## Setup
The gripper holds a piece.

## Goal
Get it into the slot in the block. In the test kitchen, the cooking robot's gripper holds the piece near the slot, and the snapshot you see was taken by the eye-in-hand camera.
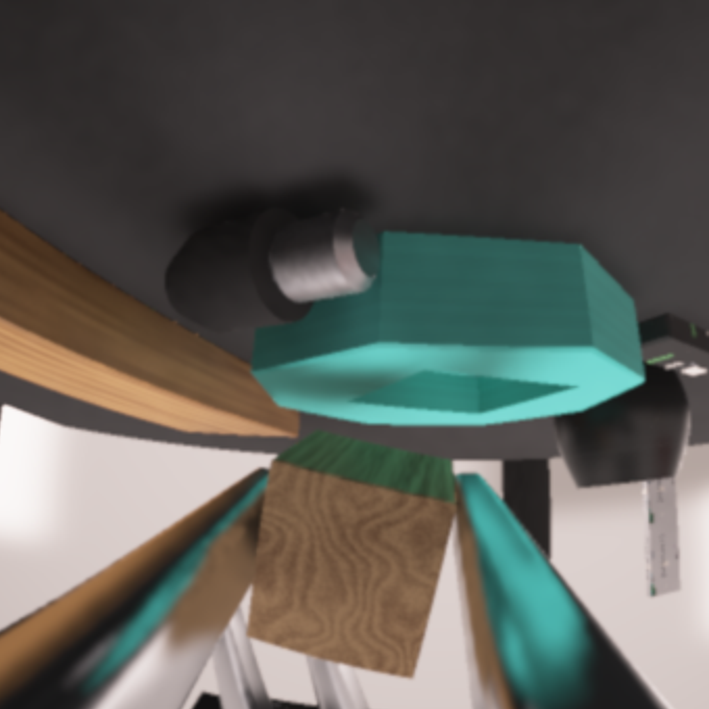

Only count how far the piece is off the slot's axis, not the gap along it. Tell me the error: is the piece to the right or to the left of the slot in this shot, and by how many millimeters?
To the left, 18.0 millimeters

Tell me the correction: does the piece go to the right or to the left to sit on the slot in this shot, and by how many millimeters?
To the right, 18.0 millimeters

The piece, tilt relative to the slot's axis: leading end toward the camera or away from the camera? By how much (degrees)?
toward, 17°

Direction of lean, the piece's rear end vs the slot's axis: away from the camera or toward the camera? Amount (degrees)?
away, 17°

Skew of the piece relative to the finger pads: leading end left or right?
right

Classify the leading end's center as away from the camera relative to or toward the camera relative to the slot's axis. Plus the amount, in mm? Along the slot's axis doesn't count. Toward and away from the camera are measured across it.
Can't tell exactly from this view: somewhere between 13.0 mm toward and 2.0 mm toward. I'd look again from closer, or from another side.

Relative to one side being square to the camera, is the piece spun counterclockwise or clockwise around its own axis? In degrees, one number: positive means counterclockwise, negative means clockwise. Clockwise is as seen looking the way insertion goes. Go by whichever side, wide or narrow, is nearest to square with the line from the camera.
5

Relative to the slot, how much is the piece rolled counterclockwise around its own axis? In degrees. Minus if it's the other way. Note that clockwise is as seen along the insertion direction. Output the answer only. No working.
30

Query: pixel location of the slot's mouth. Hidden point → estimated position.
(458, 396)

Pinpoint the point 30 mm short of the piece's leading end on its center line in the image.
(349, 586)

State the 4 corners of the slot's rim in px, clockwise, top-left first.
(346, 401), (427, 368), (580, 386), (478, 414)

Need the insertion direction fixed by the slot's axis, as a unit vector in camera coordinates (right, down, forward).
[-0.01, -0.91, 0.42]

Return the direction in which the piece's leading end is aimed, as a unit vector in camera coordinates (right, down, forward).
[0.20, -0.97, 0.14]

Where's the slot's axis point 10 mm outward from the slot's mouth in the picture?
(459, 440)

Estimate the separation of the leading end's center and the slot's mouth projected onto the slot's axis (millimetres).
15.2 mm

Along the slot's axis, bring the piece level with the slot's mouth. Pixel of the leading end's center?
(376, 388)
